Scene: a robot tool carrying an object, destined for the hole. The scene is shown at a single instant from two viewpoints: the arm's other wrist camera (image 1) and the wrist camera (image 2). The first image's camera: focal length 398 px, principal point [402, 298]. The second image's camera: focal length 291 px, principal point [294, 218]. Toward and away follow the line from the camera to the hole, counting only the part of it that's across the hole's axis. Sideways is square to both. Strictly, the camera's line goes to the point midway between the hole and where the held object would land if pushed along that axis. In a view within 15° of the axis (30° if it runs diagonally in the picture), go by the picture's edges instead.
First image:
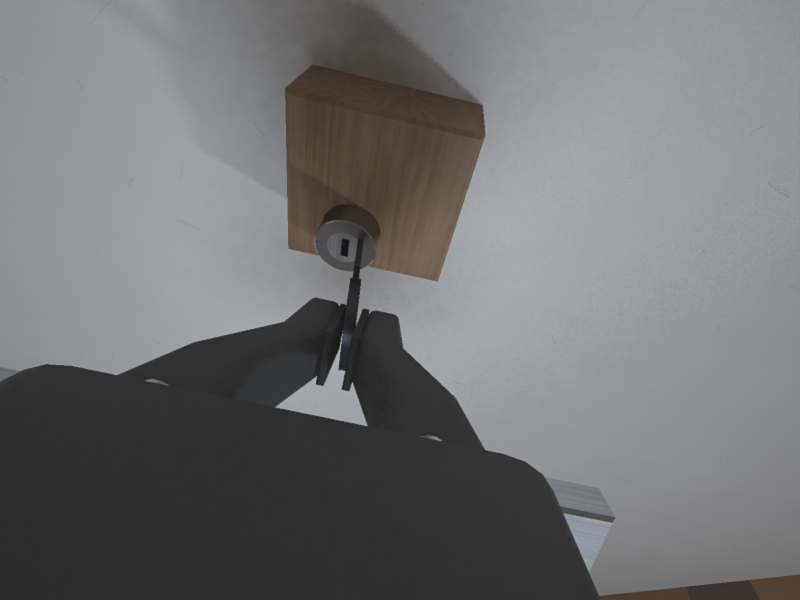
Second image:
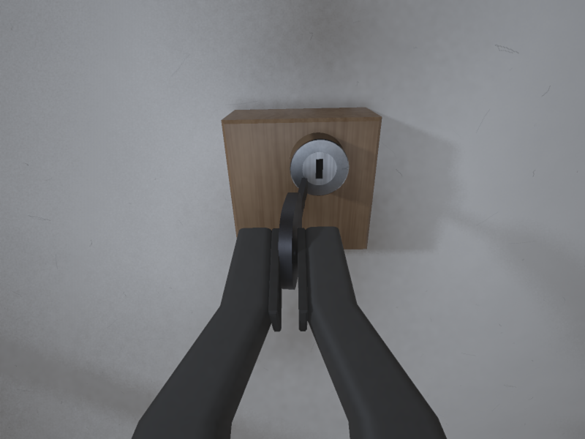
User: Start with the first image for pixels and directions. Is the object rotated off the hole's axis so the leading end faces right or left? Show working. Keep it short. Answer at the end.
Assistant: Leading end at [360, 240]
50 mm back along its center line: [346, 352]
If it were straight, that would be at [322, 350]
The difference has a component of 22.6 px right
At about 3.9 px/mm, that's 22.6 / 3.9 = 5.8 mm
Its back end leans asin(5.8 / 50) = 7° that way, so its leading end points left
Answer: left
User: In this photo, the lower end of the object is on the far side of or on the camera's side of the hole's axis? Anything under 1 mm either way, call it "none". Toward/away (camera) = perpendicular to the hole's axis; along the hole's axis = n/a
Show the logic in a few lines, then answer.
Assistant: The first image: leading end at [360, 240], hole at [344, 247]
The second image: leading end at [305, 183], hole at [319, 169]
Let g be the gap along the axis, d the offset away from the first image's camera, and s the offset to the right in the first image
s ≈ 4.3 mm
In the first image it looks -4.3 mm out along the axis: 0.62 g + 0.78 d - 0.02 s = -4.3
In the second image it looks 4.1 mm out along the axis: 0.32 g - 0.86 d - 0.4 s = 4.1
Solving: g = 1.2 mm, d = -6.3 mm
Answer: camera's side
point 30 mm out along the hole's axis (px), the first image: [322, 304]
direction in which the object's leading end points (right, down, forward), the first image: [0.00, -0.68, 0.73]
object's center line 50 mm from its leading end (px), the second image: [286, 263]
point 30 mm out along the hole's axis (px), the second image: [327, 201]
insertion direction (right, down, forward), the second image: [0.00, -0.47, 0.88]
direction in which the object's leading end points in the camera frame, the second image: [0.12, -0.48, 0.87]
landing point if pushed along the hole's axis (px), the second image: [305, 182]
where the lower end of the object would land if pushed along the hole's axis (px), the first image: [361, 238]
